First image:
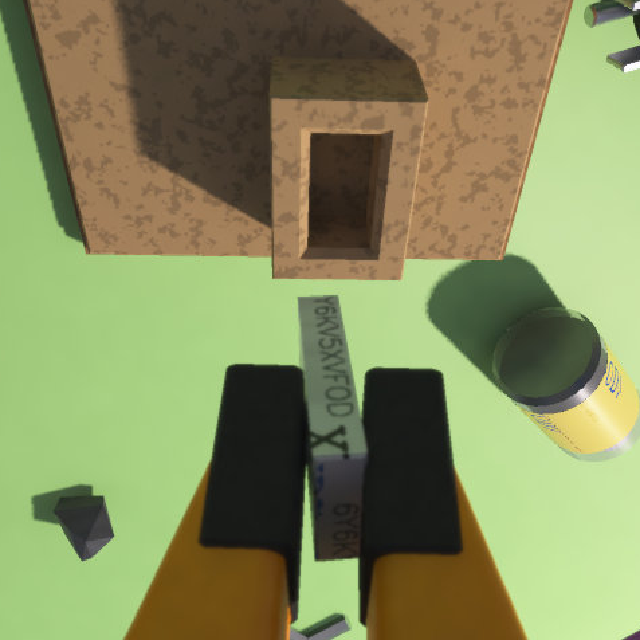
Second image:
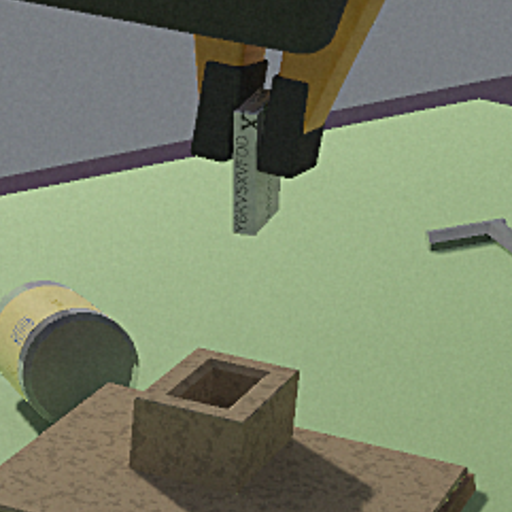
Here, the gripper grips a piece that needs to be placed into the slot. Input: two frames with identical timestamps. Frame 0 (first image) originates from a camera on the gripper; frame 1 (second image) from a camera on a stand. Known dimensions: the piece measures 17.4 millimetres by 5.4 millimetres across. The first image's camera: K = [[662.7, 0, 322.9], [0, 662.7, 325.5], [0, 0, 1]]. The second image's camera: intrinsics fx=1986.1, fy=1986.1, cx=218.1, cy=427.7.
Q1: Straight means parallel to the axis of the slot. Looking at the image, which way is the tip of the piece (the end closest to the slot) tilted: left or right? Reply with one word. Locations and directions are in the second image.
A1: right

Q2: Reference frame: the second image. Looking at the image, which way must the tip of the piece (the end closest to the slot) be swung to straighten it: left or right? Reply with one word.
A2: left

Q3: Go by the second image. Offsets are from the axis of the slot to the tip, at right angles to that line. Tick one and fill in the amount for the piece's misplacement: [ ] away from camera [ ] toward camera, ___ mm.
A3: Toward camera, 3.1 mm

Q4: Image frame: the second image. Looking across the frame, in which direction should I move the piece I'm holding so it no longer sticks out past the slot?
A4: To the left.

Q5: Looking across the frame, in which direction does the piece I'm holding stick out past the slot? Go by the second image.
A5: To the right.

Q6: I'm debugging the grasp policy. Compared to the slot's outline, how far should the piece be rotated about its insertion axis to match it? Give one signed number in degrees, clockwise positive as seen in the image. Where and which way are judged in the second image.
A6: 2°

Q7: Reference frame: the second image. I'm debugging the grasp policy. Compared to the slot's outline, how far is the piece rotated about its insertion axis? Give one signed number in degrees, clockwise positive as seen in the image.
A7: -2°

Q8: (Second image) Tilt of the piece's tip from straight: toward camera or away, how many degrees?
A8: Away, 4°

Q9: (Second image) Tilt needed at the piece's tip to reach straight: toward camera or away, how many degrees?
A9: Toward, 4°

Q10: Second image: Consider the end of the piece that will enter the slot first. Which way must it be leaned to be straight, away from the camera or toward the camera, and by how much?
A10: Toward the camera, 4°
